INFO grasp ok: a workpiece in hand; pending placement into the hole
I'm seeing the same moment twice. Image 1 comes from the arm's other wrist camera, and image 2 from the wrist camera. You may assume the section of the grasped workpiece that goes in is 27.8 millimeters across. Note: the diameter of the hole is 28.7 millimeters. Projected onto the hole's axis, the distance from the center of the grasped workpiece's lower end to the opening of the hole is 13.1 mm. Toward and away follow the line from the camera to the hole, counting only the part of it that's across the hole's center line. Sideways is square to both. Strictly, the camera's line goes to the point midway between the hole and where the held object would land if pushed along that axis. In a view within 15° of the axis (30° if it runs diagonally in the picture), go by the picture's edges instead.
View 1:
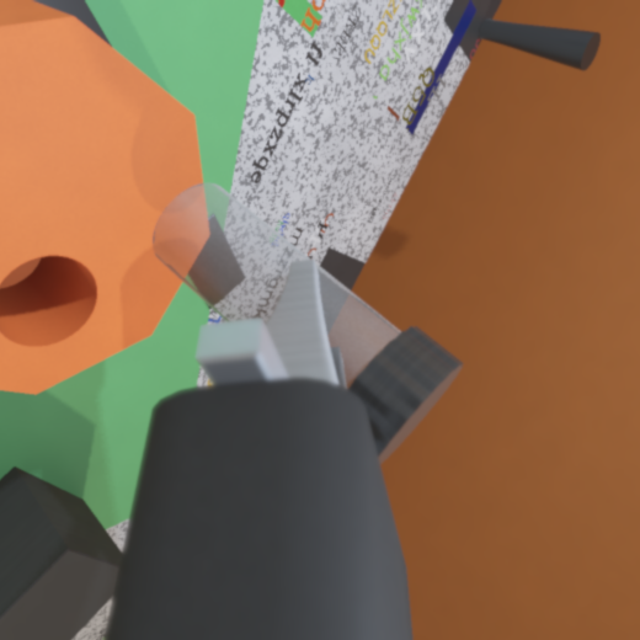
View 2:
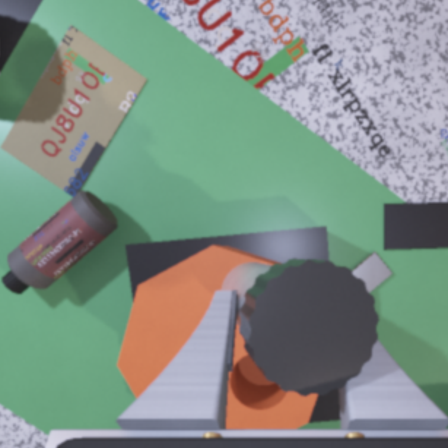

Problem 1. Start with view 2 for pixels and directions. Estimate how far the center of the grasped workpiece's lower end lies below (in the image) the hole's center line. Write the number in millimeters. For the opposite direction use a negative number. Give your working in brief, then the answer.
Leading end at (252, 293), hole at (259, 381)
Gap along the axis ≈ 13.1 mm
Pushed straight in, it lands at (254, 290)
Its miss has a component of 90.2 px up in the image
Scale that way ≈ 2.07 px/mm
Offset = 90.2 / 2.07 = 43.6 mm
Answer: -43.6
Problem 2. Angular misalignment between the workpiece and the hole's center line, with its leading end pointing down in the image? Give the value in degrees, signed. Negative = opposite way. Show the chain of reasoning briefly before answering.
Leading end at (252, 293)
50 mm back along its center line: (281, 309)
If it were straight, that would be at (241, 310)
The difference has a component of 0.6 px down in the image
At about 3.05 px/mm, that's 0.6 / 3.05 = 0.2 mm
Its rear end leans asin(0.2 / 50) = 0° that way
Answer: 0
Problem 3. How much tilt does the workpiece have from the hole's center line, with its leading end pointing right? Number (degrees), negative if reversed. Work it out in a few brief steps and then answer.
Leading end at (252, 293)
50 mm back along its center line: (281, 309)
If it were straight, that would be at (241, 310)
The difference has a component of 39.4 px right
At about 3.07 px/mm, that's 39.4 / 3.07 = 12.8 mm
Its rear end leans asin(12.8 / 50) = 15° that way, so its leading end points left
Answer: -15
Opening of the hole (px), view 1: (48, 302)
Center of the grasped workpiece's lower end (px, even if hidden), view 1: (189, 223)
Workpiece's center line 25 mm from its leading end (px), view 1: (248, 273)
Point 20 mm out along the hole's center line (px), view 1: (81, 337)
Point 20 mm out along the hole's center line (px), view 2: (257, 395)
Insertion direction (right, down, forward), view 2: [0.00, -0.14, 0.99]
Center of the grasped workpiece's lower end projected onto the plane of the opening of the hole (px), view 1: (165, 207)
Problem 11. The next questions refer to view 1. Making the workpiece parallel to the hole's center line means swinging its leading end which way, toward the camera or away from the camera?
Away
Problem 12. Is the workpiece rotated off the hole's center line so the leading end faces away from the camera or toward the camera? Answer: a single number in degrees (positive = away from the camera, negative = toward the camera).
-14
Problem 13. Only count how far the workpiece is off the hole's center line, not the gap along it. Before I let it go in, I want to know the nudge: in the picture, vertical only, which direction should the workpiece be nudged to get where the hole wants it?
Down
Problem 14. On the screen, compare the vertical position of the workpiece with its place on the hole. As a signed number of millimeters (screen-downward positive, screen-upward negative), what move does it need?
+42.9 mm
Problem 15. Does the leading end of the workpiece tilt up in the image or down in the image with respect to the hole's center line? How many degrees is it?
4 deg up
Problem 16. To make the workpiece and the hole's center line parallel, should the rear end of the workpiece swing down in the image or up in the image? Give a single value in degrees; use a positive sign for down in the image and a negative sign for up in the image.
-4
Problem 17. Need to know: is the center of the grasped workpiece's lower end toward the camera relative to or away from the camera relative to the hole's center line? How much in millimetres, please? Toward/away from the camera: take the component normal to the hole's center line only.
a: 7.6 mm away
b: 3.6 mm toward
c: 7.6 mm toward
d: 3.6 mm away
a
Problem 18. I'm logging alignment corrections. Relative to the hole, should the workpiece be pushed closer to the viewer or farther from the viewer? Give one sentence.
It should be pushed closer to the viewer.
